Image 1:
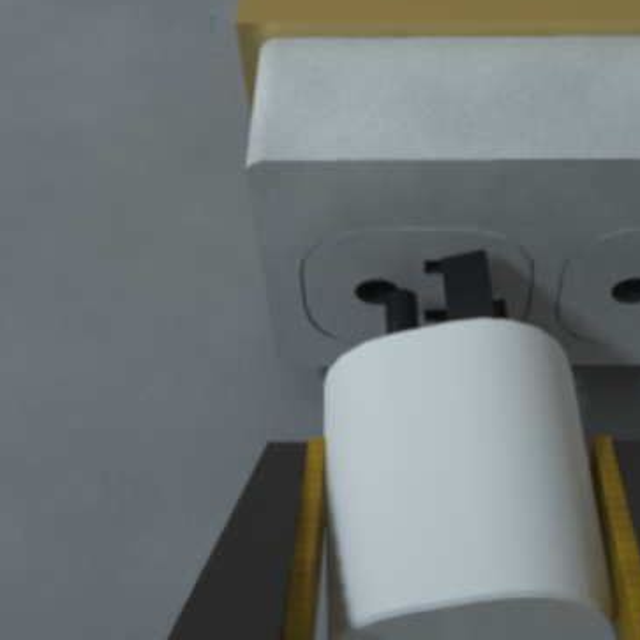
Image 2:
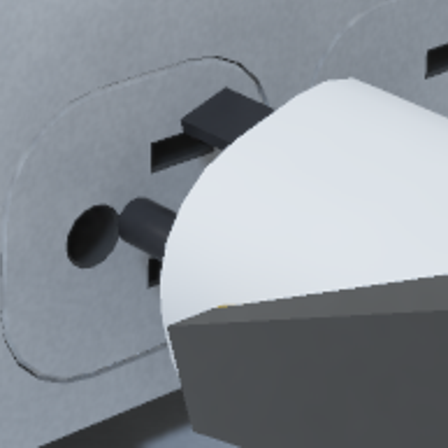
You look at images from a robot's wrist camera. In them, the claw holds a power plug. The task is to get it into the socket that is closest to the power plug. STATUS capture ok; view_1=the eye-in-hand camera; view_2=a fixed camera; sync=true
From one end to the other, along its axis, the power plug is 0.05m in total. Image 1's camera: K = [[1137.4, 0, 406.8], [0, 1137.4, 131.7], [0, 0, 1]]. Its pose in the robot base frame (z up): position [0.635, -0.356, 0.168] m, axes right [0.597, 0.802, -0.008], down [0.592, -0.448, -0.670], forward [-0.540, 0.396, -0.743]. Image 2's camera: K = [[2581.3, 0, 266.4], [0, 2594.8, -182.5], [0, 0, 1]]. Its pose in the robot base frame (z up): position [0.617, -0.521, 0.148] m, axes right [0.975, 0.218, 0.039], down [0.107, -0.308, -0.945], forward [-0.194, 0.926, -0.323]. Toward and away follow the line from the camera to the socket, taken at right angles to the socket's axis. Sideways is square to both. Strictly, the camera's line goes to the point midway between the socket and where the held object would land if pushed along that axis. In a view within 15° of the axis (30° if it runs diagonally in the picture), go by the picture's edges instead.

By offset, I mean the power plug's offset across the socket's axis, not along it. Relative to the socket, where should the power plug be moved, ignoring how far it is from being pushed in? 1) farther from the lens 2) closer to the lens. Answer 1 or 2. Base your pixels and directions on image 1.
1

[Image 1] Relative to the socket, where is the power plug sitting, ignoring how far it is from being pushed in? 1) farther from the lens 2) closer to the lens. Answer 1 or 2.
2

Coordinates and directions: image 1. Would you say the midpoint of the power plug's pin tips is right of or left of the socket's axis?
Right

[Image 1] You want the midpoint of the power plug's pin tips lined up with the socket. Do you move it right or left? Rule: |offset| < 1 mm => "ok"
Left

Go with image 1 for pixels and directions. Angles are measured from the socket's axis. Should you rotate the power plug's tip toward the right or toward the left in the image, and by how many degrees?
Toward the right, 3°

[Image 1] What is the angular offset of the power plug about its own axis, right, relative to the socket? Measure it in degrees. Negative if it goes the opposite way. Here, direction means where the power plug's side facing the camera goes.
-15

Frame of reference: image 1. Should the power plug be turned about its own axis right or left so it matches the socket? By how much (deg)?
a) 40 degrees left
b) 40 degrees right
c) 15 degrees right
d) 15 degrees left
c
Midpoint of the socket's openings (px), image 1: (417, 292)
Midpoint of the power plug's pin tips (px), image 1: (439, 287)
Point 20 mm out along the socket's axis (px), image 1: (418, 415)
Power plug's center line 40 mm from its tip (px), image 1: (466, 561)
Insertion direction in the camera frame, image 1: [0.00, -0.74, 0.67]
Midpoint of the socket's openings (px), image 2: (141, 219)
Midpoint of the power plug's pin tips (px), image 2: (176, 186)
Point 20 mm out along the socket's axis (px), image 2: (273, 301)
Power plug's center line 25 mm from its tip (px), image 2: (358, 278)
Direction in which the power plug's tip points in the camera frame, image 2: [-0.70, -0.24, 0.68]
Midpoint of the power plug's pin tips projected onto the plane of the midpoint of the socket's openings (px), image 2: (167, 181)
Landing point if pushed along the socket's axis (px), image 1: (439, 279)

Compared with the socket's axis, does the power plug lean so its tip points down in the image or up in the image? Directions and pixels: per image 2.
Down

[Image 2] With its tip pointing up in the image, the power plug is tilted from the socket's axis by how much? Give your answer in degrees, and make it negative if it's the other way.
-3

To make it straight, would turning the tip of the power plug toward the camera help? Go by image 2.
No

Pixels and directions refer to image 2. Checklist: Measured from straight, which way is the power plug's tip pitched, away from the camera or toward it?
The tip is pitched 2° toward the camera.
